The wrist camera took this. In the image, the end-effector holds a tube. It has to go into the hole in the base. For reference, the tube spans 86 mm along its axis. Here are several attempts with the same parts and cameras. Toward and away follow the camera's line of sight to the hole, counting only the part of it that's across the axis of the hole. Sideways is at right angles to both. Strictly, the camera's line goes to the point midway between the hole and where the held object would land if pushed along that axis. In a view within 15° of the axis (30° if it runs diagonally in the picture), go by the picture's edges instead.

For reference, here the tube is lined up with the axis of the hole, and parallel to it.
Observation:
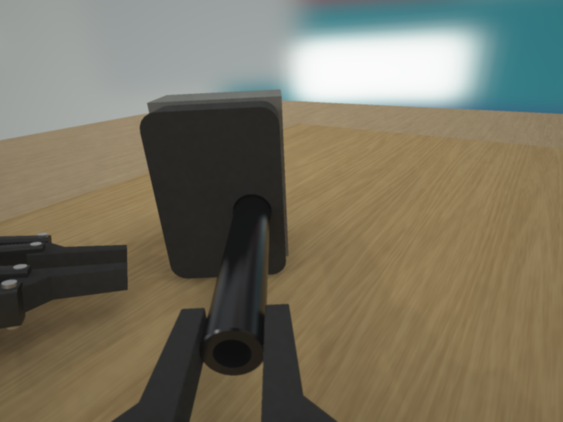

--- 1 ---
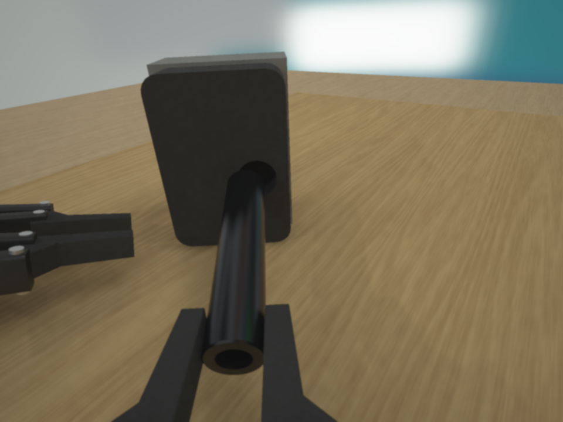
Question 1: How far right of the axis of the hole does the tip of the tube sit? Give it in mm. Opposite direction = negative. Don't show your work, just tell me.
-5.1
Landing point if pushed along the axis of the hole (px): (246, 179)

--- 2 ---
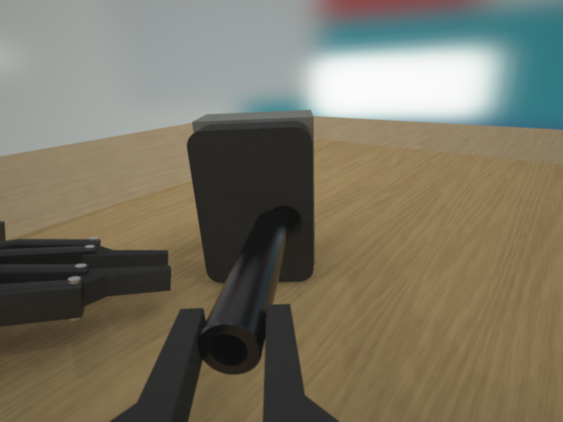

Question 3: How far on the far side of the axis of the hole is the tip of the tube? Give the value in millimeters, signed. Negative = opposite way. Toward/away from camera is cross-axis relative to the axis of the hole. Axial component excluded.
-2.9

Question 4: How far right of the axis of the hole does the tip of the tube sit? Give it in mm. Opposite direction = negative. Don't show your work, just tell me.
-5.9
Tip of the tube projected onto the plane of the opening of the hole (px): (273, 216)

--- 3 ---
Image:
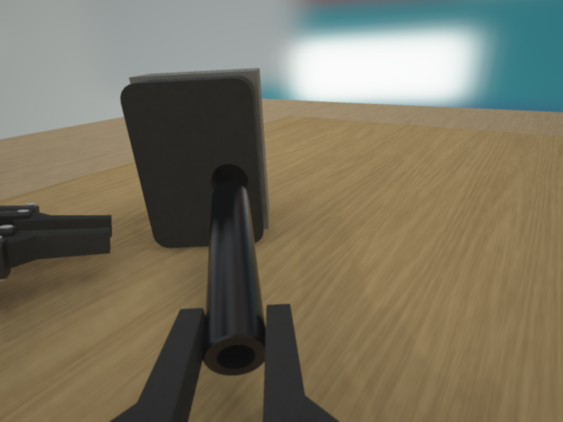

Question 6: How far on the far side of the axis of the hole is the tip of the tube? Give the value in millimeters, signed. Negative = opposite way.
1.3

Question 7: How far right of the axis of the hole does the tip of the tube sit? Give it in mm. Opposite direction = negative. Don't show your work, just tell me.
2.8
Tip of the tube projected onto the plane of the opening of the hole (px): (234, 185)

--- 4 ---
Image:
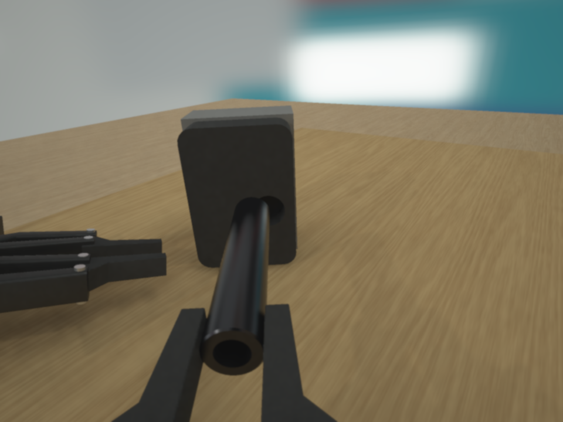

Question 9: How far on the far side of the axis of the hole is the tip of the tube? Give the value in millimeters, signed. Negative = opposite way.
-12.2

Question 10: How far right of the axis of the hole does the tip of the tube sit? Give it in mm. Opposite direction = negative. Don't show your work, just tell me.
-8.8
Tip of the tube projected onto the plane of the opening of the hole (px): (255, 190)

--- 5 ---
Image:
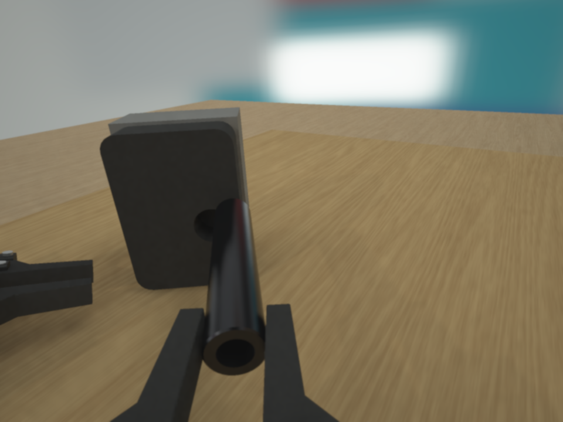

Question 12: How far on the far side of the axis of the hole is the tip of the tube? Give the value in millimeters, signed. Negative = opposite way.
-13.0

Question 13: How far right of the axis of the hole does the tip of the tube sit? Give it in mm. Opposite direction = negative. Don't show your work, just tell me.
9.1
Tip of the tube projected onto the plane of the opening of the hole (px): (233, 207)

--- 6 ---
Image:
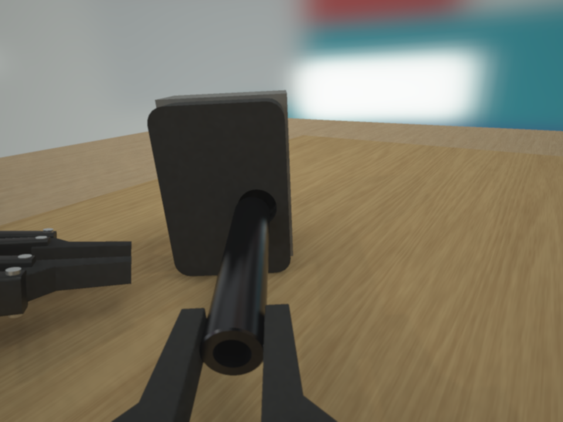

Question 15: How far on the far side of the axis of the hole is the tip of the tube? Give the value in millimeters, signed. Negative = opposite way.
2.6

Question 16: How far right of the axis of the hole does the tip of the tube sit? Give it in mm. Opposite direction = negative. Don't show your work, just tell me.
-2.0
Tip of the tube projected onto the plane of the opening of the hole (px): (252, 211)

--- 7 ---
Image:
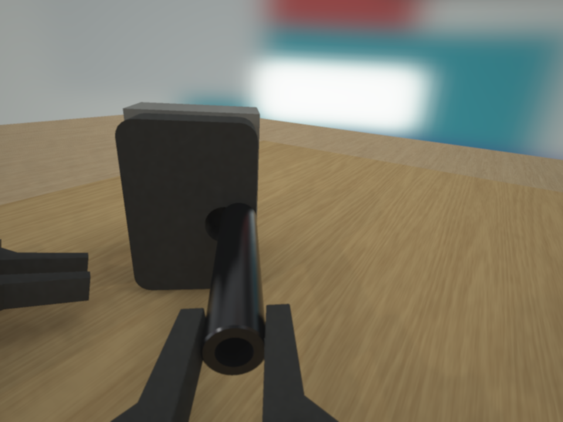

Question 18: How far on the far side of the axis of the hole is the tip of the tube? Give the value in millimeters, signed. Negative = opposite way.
-3.9

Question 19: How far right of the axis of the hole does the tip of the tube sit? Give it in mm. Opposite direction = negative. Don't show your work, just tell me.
7.0
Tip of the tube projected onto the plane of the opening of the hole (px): (238, 218)
